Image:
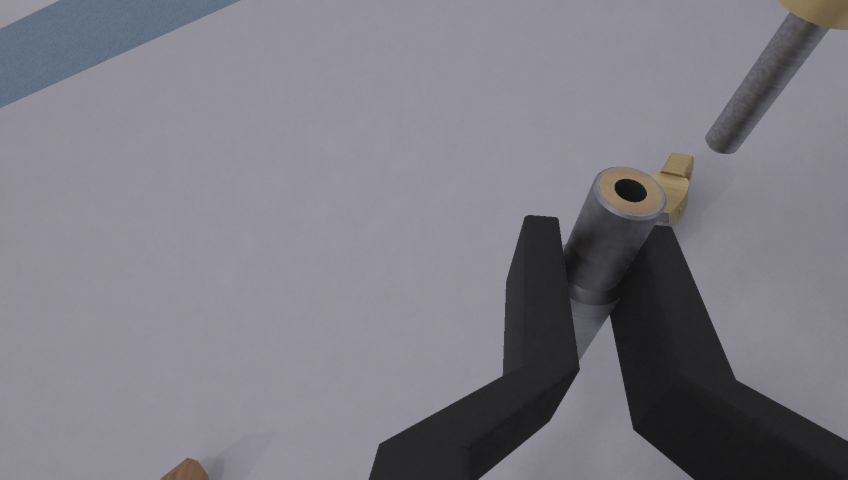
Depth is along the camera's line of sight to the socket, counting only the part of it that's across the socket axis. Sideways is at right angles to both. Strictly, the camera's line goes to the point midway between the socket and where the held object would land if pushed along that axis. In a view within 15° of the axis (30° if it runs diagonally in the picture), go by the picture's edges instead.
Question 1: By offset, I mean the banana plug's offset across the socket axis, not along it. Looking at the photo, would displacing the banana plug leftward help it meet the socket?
Yes

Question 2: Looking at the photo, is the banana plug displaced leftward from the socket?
No

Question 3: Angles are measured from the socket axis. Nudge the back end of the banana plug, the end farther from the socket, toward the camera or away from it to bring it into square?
Toward the camera

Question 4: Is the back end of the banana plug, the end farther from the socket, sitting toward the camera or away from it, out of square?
Away from it

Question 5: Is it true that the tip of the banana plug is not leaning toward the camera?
No

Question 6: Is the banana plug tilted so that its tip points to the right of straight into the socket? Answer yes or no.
no
